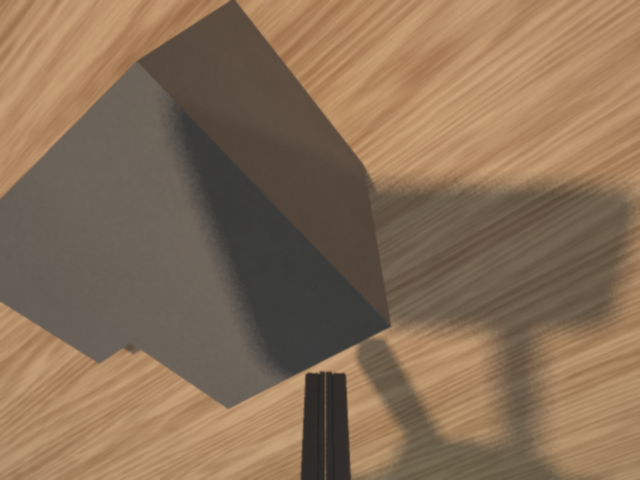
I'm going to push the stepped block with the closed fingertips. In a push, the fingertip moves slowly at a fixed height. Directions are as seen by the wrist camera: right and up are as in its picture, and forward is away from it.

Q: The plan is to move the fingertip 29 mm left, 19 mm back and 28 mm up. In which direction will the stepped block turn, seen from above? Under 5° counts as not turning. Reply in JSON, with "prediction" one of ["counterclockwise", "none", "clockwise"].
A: {"prediction": "none"}
